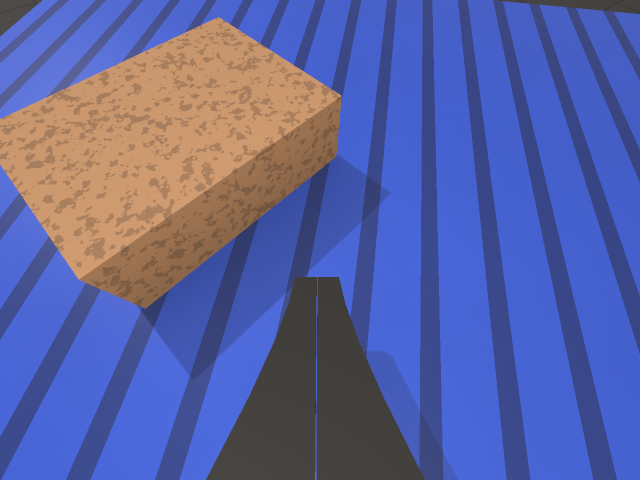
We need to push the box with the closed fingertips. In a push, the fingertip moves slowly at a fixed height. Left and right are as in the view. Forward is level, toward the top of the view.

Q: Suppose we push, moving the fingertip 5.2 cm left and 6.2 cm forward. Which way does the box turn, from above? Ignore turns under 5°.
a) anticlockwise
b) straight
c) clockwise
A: b

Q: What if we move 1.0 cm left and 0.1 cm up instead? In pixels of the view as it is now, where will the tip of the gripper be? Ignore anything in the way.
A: [284, 291]
